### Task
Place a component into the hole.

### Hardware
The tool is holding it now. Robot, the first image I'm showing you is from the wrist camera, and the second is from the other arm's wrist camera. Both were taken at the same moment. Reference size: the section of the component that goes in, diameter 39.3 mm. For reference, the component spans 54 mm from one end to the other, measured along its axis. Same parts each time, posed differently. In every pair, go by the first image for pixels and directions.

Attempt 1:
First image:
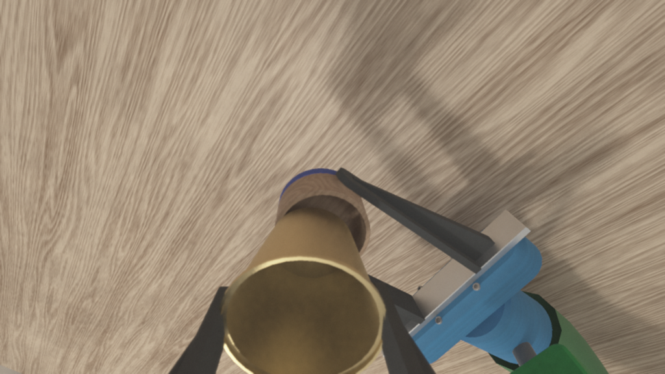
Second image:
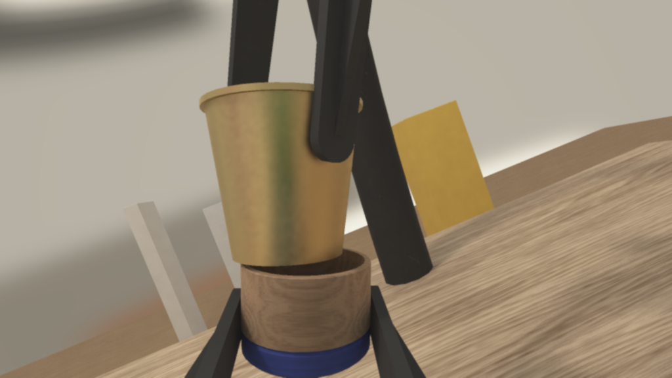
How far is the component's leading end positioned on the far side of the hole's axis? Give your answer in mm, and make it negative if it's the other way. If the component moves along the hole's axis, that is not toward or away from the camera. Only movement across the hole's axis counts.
+4

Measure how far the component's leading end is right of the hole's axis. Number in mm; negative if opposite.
-5

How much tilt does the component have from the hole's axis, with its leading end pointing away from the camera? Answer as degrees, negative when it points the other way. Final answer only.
+0.6
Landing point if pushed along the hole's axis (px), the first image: x=311, y=242

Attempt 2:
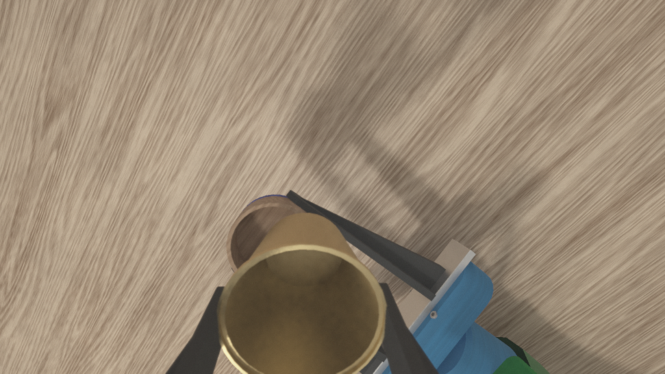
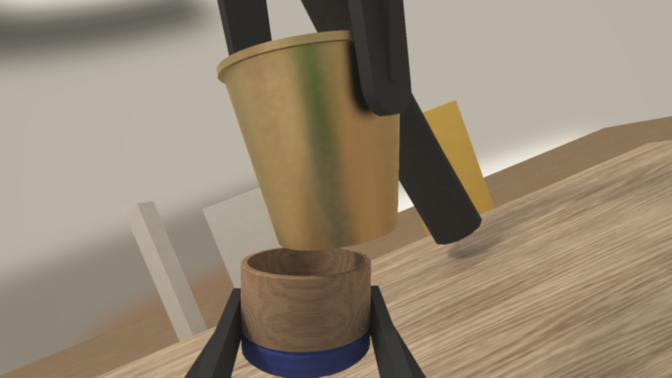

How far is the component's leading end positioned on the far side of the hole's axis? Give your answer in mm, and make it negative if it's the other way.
-1

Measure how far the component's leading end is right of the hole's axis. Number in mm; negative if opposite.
+16

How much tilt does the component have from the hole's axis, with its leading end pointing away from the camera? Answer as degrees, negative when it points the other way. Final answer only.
-9.4
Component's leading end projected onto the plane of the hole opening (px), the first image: x=303, y=244

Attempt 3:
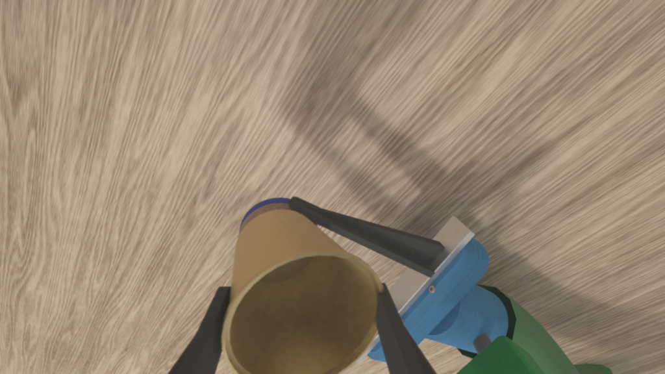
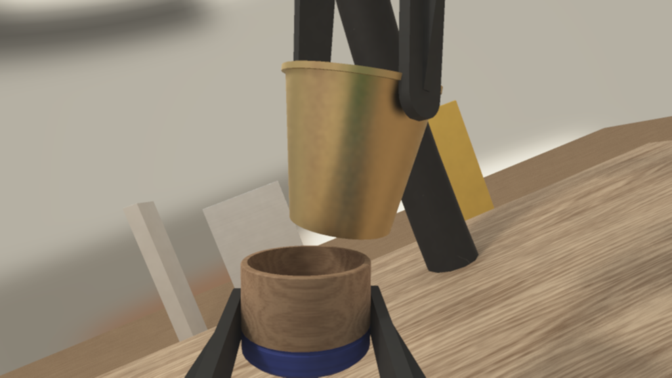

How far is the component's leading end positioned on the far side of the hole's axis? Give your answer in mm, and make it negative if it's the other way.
-16

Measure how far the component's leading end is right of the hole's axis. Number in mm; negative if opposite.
-1

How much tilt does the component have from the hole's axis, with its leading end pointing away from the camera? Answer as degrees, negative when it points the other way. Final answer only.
+1.4
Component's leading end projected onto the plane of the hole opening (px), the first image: x=277, y=234

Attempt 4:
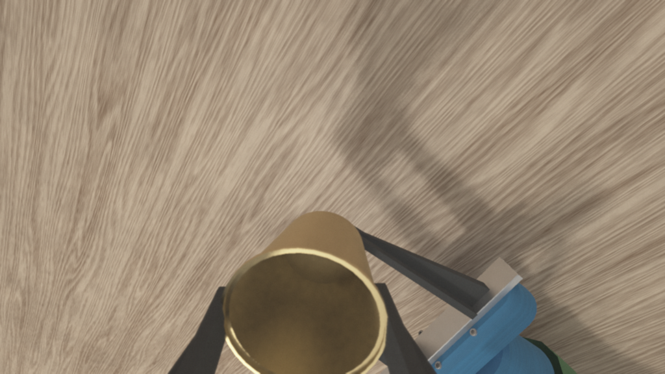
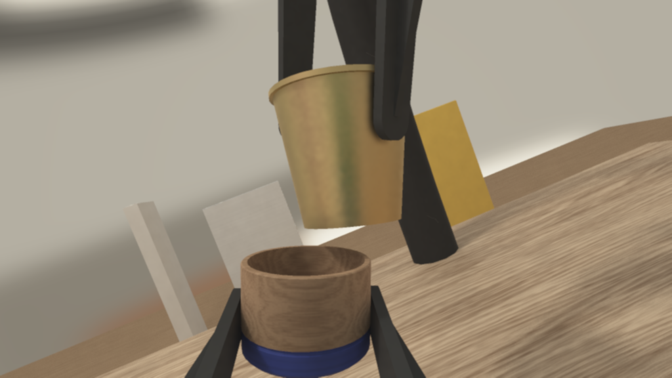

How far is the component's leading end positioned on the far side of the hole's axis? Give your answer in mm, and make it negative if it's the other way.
-24

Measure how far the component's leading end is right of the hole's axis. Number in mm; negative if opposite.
-1

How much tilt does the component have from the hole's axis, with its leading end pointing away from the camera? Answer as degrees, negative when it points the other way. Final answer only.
-1.7
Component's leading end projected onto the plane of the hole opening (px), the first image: x=322, y=239
